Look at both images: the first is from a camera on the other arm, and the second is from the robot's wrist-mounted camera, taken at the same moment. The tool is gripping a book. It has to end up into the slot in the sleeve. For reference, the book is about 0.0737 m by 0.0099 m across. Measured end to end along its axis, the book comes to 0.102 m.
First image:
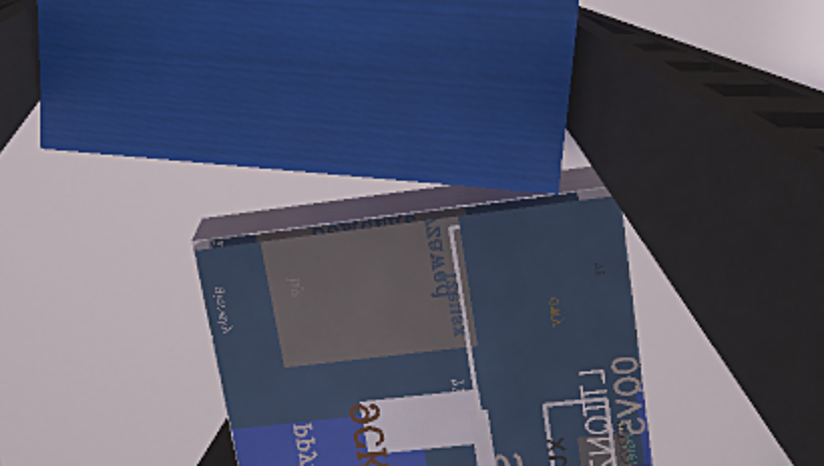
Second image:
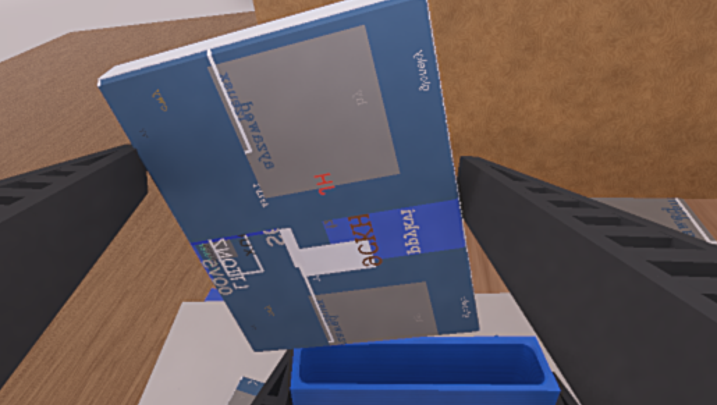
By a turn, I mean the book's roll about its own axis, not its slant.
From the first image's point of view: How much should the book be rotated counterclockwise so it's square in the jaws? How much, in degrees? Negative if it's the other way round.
-6
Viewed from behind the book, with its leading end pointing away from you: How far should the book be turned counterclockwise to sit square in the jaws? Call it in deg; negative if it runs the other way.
6
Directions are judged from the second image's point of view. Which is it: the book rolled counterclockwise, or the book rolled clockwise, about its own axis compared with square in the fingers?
clockwise
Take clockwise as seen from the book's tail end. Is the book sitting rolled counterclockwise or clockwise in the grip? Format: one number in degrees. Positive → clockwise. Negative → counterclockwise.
6
